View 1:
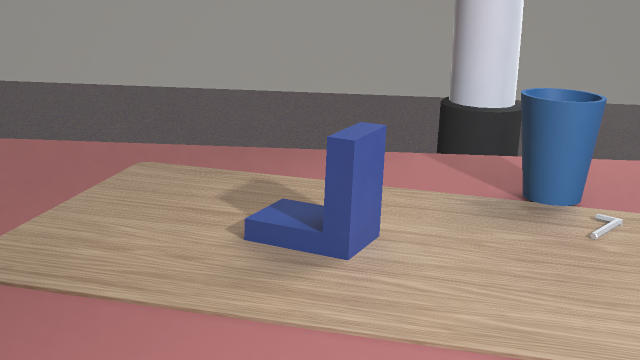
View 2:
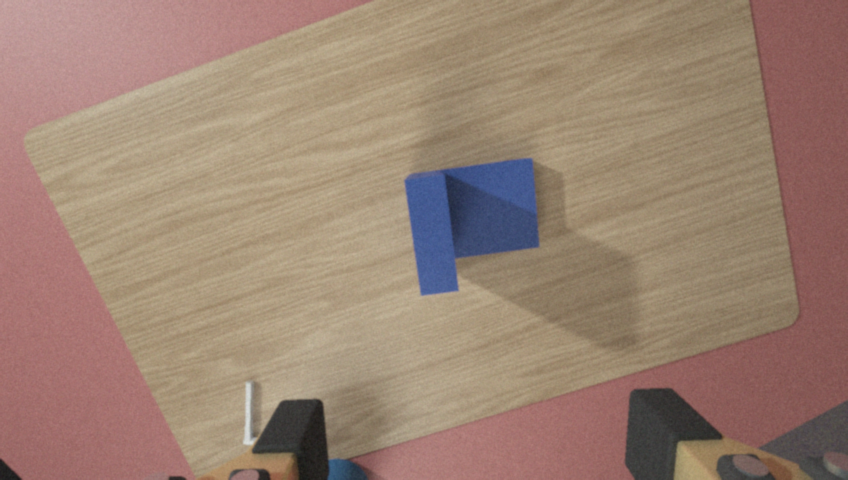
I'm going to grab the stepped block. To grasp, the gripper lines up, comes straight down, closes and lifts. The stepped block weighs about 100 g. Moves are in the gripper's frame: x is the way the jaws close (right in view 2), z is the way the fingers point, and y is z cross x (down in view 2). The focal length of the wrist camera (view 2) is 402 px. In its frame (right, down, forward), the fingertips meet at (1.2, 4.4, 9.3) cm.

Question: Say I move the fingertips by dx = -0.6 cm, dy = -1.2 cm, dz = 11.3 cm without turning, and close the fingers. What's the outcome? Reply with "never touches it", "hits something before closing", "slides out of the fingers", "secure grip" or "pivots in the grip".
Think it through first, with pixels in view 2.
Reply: Open fingertips: (366, 263) and (504, 258)
Their height above the table: 5.6 cm
Way in: clear.
The fingers overlap it by 1.8 cm from their tips.
Width at the pads: 1.9 cm
Once gripped, the pads press on it head-on.
Weight: about 100 g
Center of mass: (453, 217), 2.1 cm horizontally from the middle of where it's gripped
The pads can hold that.
Answer: secure grip
